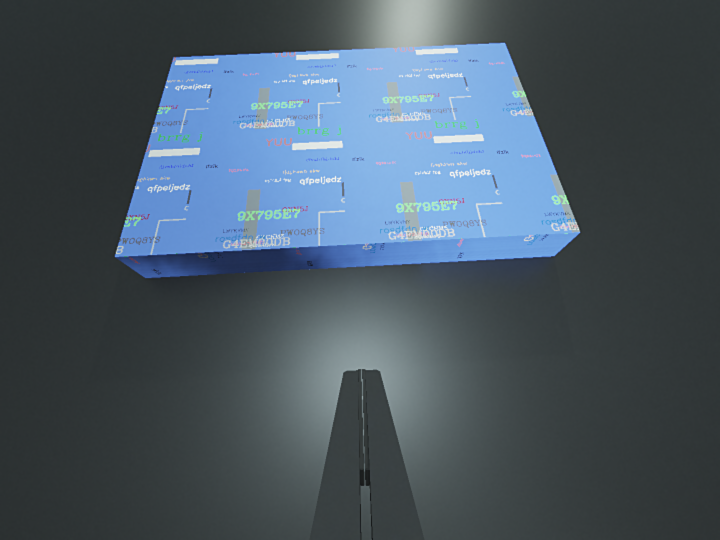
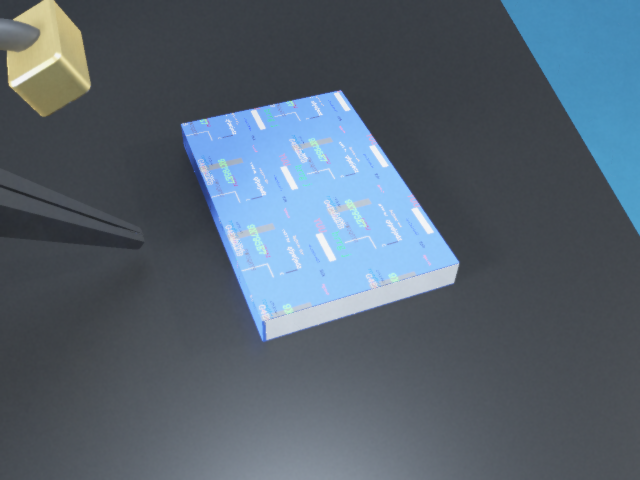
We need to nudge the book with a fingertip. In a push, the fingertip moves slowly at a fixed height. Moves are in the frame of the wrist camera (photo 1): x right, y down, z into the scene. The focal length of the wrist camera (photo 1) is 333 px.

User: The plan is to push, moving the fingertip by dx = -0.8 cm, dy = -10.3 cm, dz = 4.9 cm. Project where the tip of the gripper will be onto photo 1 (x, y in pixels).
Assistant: (344, 137)

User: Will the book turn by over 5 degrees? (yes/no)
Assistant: no
